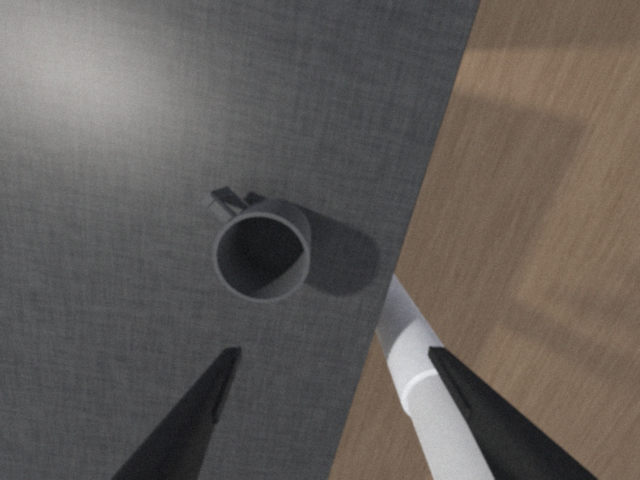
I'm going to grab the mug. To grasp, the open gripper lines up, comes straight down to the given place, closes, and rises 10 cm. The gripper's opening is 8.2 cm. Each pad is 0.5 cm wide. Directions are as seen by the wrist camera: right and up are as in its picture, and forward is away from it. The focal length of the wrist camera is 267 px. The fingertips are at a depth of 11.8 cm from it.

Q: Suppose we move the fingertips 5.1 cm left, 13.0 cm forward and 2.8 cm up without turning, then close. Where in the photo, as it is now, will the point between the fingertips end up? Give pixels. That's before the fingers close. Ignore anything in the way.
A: (273, 262)

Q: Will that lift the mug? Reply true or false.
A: false

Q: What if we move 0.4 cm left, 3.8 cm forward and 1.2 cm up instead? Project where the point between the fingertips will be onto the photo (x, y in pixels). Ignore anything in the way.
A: (325, 303)

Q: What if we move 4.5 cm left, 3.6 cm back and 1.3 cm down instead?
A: (197, 442)

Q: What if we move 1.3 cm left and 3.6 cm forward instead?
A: (310, 325)
